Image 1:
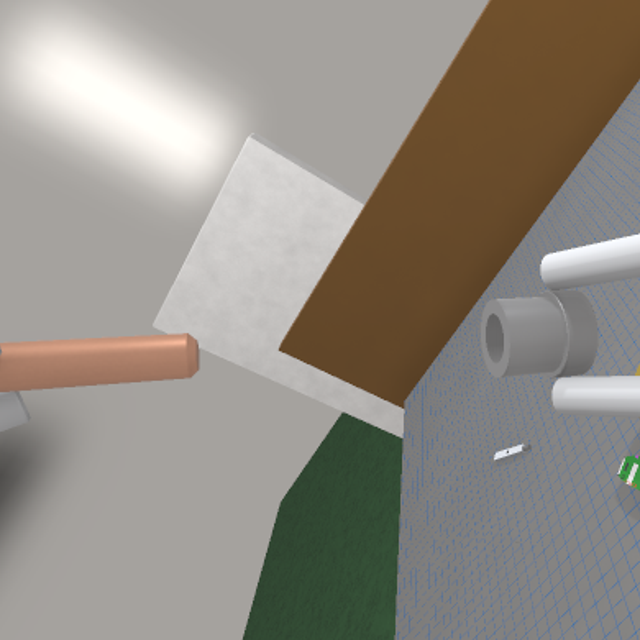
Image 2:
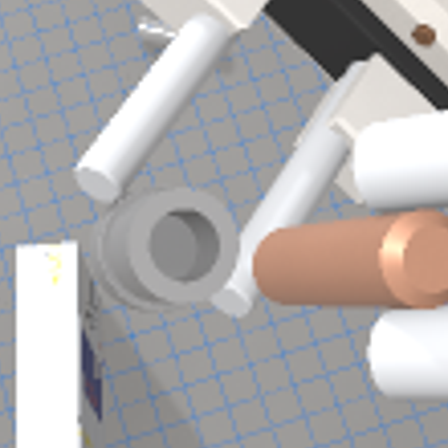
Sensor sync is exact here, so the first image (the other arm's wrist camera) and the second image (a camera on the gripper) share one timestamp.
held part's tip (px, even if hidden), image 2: x=285, y=266
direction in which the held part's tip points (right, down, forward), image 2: [-0.32, 0.00, 0.95]
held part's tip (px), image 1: x=197, y=355
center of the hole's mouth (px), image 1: x=494, y=338
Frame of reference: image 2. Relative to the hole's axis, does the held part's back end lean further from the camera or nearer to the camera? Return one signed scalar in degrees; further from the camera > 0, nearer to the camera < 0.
-1
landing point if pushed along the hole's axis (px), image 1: x=483, y=335
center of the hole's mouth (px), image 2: x=184, y=245
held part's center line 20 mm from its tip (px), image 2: x=340, y=263
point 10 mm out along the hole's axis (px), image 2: x=201, y=243
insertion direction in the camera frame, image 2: [-0.34, 0.01, 0.94]
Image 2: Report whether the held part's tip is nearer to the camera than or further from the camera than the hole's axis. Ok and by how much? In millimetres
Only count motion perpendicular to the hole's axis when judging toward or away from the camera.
6.7 mm nearer
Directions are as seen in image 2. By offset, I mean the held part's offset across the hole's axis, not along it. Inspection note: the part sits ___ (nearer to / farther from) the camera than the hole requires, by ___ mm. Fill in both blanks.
Nearer to, 6.7 mm
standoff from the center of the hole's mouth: 68.8 mm
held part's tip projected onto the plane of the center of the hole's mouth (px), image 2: x=150, y=276
